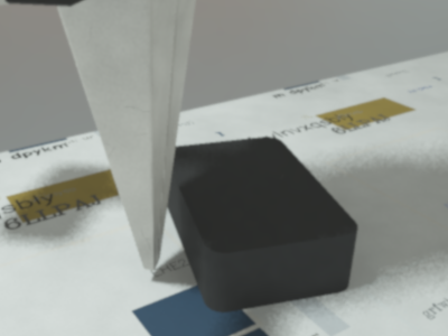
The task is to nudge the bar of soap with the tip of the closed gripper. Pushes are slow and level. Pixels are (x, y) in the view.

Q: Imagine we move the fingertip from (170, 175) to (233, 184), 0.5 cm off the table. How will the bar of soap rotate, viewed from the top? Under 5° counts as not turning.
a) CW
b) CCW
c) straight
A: a
